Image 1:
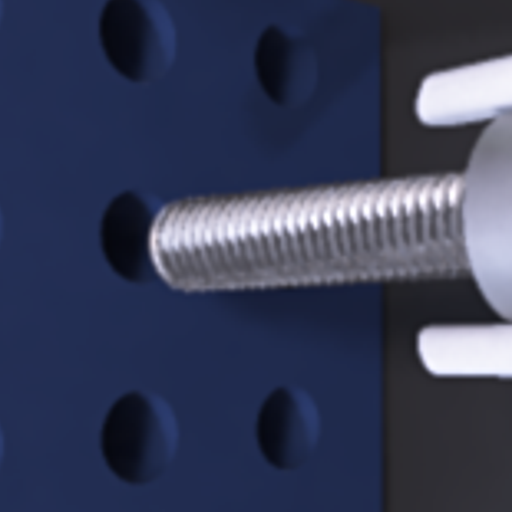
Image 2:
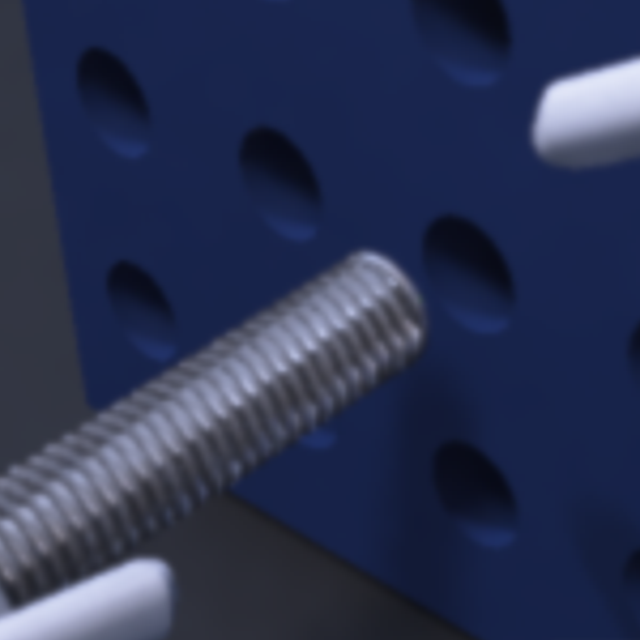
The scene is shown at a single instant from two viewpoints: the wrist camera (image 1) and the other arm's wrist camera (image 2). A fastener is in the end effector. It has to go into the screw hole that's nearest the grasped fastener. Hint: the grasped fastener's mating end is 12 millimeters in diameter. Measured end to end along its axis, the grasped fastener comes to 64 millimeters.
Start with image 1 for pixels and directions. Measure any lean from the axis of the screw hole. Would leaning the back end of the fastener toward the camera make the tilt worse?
No

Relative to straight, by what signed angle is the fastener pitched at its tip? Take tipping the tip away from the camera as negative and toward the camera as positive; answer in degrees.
+3°

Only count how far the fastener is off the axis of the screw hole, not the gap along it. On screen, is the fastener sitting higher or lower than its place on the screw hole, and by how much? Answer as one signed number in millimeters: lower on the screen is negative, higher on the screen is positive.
-1.6 mm

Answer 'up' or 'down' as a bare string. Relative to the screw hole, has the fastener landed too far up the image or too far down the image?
down
